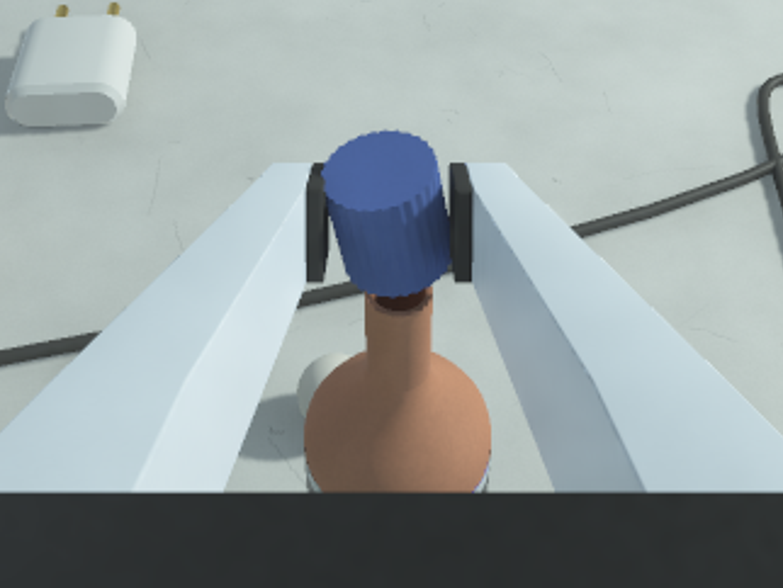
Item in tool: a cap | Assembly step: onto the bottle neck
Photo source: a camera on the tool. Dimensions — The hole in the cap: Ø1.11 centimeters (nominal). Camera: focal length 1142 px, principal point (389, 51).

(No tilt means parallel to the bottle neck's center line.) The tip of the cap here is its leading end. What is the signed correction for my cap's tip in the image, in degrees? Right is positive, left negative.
-10°
